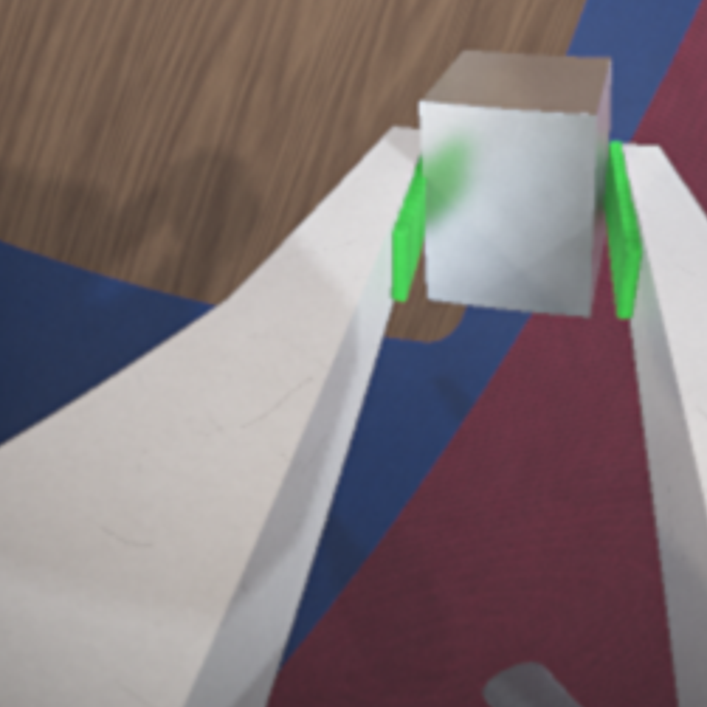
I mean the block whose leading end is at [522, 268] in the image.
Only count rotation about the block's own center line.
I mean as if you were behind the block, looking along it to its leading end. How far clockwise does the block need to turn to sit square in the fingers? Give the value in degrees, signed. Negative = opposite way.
-8.5
